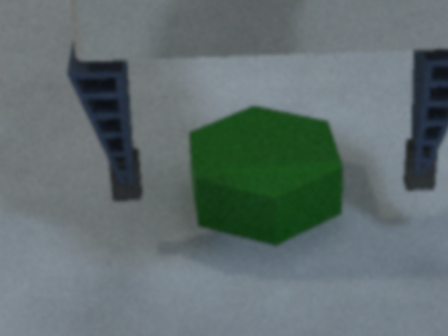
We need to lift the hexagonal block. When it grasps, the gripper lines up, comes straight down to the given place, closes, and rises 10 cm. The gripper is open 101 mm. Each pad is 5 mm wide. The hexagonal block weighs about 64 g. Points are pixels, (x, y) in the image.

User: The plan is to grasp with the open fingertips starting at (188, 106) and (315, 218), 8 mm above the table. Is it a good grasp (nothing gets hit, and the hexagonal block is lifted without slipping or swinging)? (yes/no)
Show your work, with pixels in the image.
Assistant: Way in: clear.
The fingers overlap it by 16 mm from their tips.
Width at the pads: 59 mm
Once gripped, the pads press on it about 5° from head-on.
Weight: about 64 g
Center of mass: (264, 172), 3 mm horizontally from the middle of where it's gripped
The pads can hold that.
Answer: yes
